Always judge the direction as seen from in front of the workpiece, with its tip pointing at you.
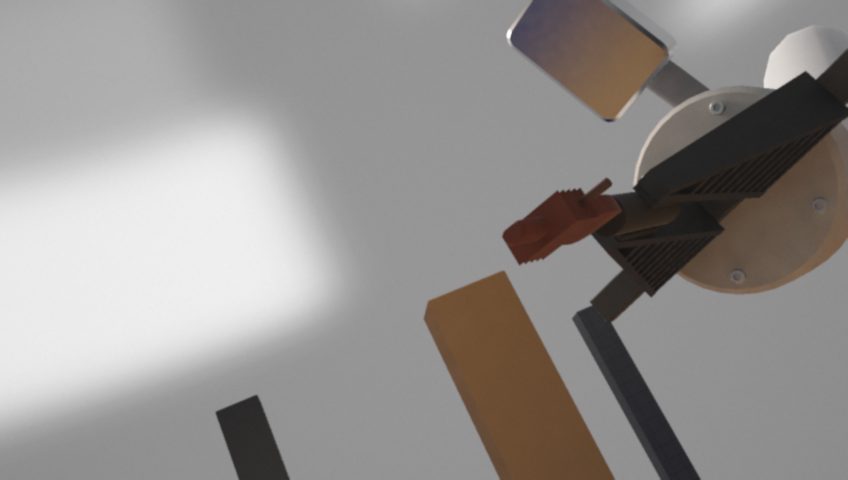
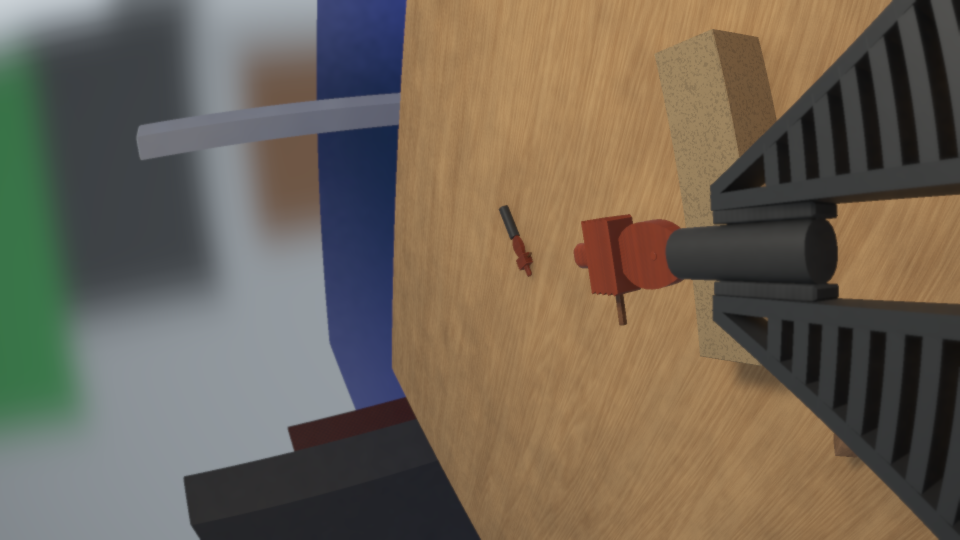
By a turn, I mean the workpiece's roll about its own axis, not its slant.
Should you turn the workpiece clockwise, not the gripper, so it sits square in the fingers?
no

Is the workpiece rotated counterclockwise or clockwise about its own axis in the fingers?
clockwise
